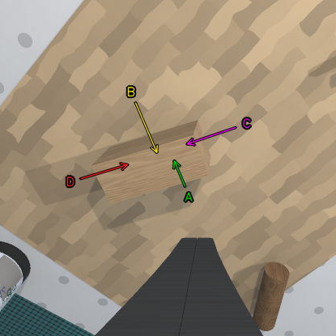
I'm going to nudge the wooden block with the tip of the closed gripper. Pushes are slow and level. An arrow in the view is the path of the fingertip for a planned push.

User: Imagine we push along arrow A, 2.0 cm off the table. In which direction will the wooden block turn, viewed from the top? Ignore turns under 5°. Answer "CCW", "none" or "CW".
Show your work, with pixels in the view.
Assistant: The push goes from [185, 186] to [174, 161].
In the view, it goes mostly up.
The center of mass is at [155, 160].
The push's line passes right of the center of mass.
Pushing up, right of the center of mass, turns it counterclockwise.
Answer: CCW
